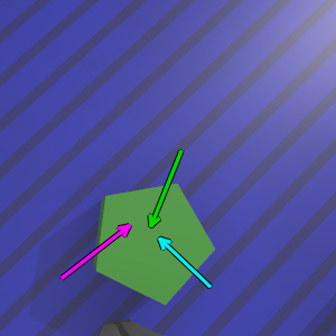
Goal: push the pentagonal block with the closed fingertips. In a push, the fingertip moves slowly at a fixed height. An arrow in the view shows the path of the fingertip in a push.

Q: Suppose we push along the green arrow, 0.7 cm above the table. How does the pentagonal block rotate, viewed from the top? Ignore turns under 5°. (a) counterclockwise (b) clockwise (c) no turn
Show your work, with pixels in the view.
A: The push goes from (181, 151) to (151, 225).
In the view, it goes mostly down.
The center of mass is at (147, 239).
The push's line passes through the center of mass.
Pushing down, through the center of mass, slides it with almost no turn.
Answer: c
